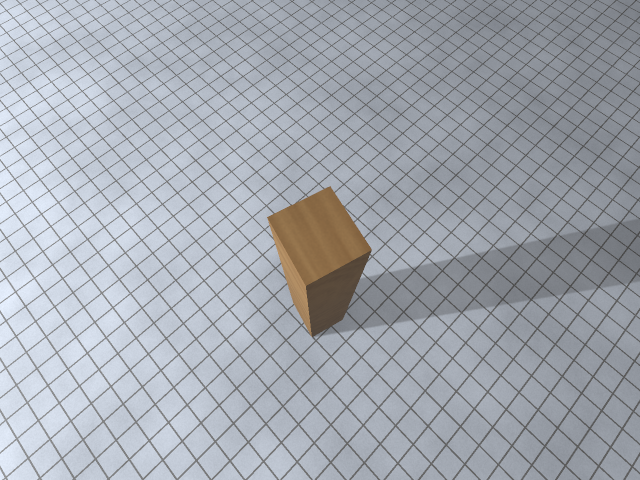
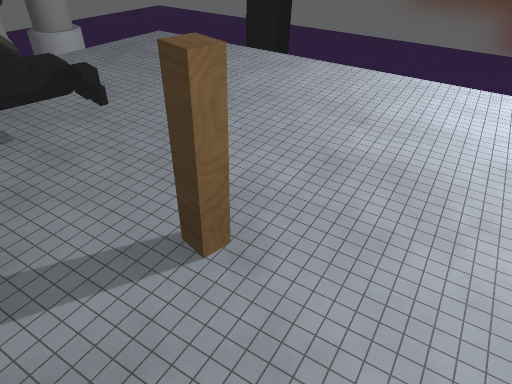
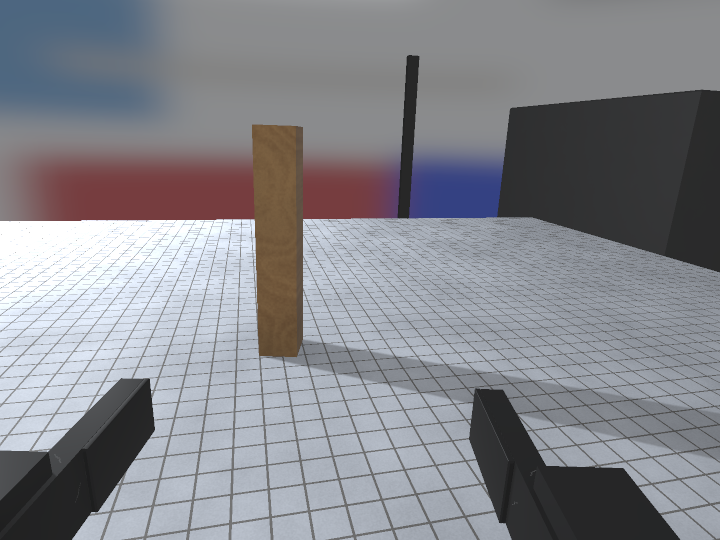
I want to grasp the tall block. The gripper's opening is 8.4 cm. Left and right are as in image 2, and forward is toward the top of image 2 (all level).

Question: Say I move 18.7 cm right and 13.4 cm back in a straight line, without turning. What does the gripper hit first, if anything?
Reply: The tall block
